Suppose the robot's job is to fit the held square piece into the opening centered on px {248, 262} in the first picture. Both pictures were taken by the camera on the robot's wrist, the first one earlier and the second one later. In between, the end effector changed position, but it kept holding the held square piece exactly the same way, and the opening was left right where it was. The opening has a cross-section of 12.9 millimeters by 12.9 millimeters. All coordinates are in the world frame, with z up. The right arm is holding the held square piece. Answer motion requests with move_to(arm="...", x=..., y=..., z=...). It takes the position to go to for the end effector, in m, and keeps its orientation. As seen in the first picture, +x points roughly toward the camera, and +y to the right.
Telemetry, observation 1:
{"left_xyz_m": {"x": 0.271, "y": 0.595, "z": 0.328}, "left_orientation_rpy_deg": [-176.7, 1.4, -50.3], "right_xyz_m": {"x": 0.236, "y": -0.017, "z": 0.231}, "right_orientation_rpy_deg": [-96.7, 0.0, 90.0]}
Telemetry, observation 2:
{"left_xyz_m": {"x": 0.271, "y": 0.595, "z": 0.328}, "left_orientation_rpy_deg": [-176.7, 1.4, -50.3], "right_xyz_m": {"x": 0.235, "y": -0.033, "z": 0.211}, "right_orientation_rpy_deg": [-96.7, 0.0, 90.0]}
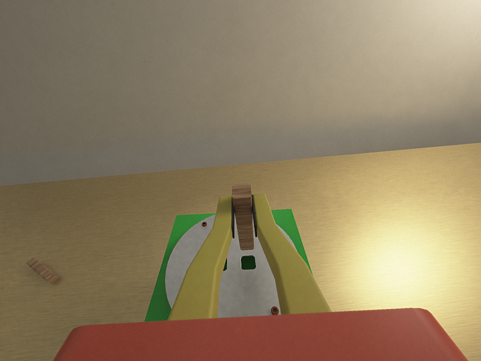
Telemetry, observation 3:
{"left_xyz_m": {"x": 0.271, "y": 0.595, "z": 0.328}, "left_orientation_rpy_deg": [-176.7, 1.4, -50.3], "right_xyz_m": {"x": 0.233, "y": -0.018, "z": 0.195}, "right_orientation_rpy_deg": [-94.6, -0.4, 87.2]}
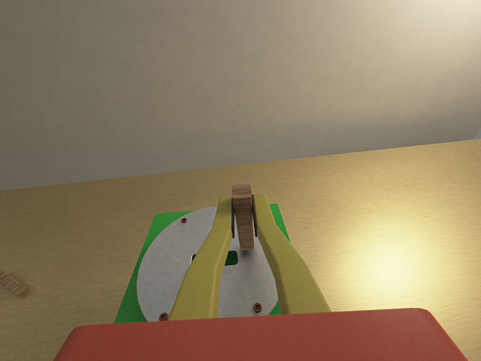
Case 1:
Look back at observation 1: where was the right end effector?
{"x": 0.236, "y": -0.017, "z": 0.231}
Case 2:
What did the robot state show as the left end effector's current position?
{"x": 0.271, "y": 0.595, "z": 0.328}
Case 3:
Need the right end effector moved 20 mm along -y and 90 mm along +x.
move_to(arm="right", x=0.323, y=-0.038, z=0.195)
